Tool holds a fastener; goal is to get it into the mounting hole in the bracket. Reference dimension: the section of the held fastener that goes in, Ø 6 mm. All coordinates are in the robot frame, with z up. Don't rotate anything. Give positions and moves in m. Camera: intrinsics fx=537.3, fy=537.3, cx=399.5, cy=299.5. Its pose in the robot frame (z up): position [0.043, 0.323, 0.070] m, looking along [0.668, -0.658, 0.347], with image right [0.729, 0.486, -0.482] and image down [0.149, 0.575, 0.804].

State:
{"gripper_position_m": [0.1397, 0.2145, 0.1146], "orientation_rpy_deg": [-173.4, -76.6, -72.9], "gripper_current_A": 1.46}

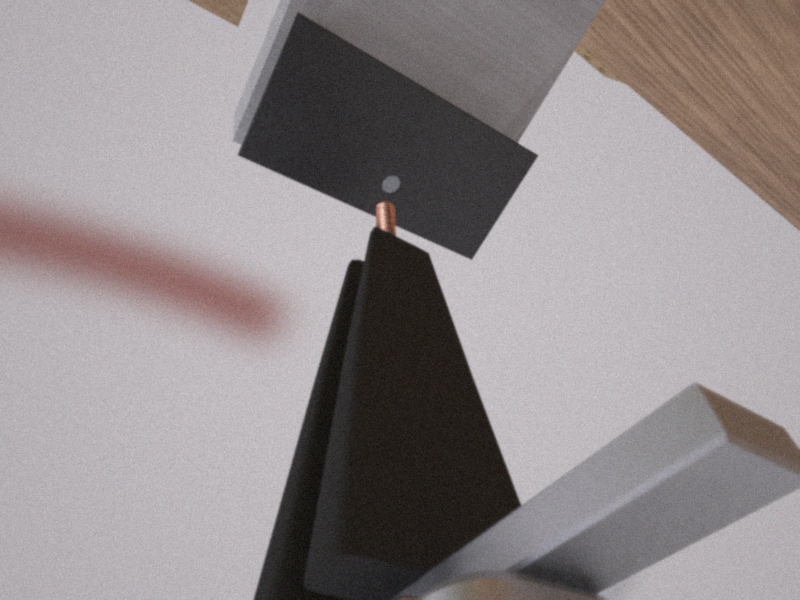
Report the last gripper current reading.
1.46 A
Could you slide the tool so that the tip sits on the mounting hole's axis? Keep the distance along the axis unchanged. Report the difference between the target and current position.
[0.0056, 0.0018, -0.0036]
